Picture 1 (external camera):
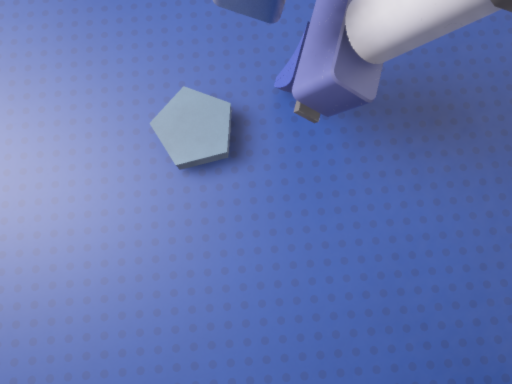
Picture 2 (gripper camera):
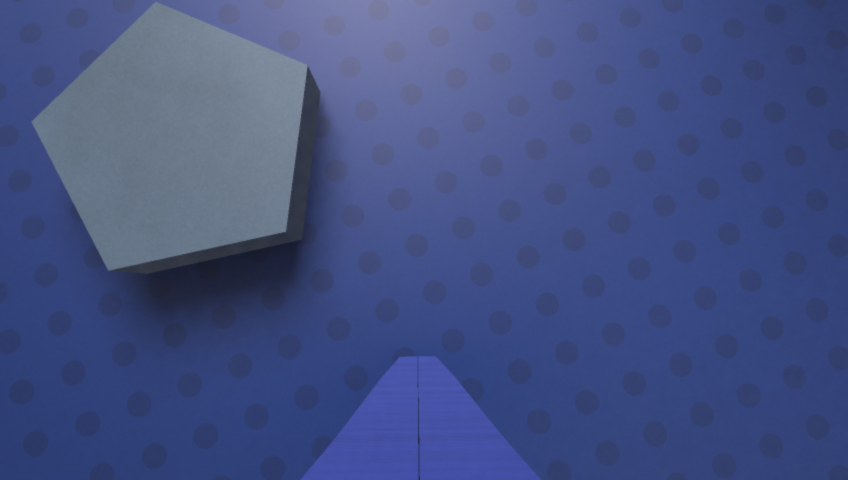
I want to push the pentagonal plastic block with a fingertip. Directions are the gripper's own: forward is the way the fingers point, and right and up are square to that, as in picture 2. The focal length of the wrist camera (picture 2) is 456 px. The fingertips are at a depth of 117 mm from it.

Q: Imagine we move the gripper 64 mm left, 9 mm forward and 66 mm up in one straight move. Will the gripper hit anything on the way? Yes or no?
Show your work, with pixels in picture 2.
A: Path of the gripper's tip: [417, 364] to [117, 96]
Height above the table: 8 mm to 33 mm
Nothing is in the way.
Answer: No
